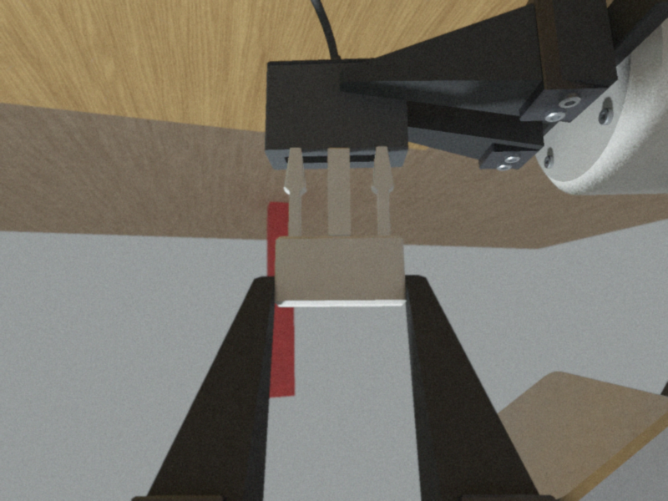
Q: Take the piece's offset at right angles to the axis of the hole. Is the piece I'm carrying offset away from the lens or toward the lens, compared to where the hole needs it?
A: It's offset toward the lens.
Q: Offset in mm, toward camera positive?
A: 7 mm
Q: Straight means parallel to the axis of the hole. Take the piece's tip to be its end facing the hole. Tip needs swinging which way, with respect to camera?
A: Toward the camera.
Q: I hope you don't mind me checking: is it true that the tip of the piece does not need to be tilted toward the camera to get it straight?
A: No
